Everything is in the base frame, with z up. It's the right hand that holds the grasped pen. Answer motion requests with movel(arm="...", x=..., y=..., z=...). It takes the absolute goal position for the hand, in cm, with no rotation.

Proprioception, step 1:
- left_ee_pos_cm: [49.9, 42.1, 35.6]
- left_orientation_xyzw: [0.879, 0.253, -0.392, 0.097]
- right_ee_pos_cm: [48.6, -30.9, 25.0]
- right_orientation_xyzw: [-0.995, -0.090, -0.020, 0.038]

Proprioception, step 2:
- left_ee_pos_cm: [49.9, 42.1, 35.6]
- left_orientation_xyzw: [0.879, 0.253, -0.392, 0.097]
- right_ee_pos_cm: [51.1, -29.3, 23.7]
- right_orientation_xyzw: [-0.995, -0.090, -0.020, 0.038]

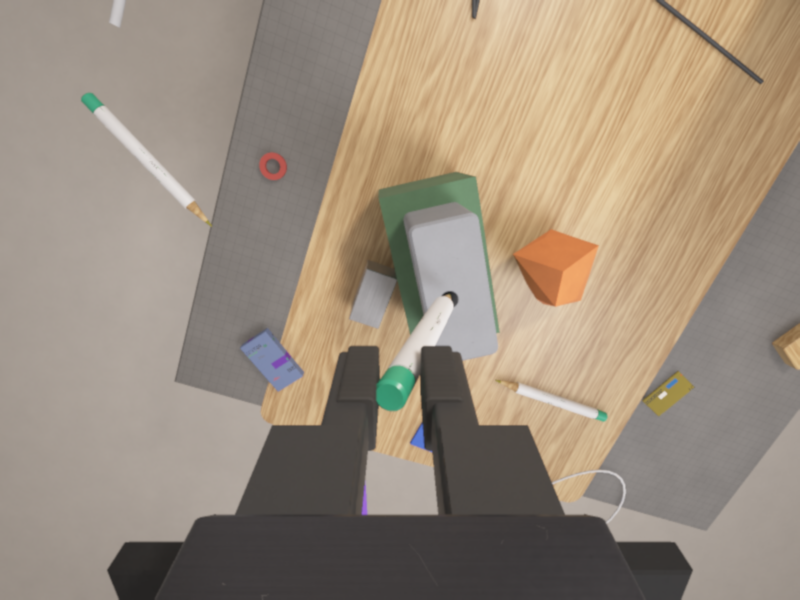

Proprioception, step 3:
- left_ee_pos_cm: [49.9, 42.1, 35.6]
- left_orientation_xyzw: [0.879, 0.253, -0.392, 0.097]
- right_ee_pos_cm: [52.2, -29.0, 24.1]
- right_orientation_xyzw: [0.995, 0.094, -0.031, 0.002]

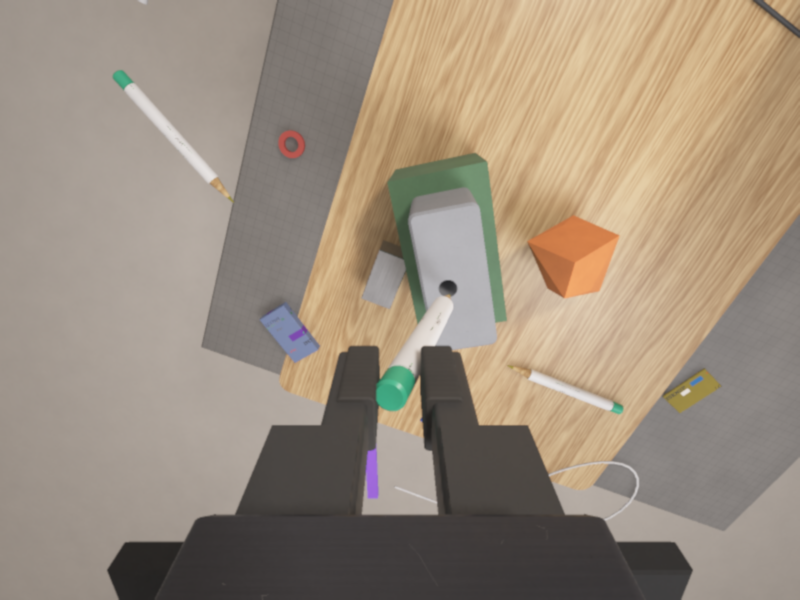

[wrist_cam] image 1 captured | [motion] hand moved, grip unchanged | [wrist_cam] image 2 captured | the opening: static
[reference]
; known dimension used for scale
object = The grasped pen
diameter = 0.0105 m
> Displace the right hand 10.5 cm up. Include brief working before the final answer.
Now at [52.2, -29.0, 24.1]
Move by [0.0, 0.0, 10.5]
x: 52.2 + 0.0 = 52.2
y: -29.0 + 0.0 = -29.0
z: 24.1 + 10.5 = 34.6
Answer: movel(arm="right", x=52.2, y=-29.0, z=34.6)
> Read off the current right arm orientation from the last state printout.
[0.995, 0.094, -0.031, 0.002]
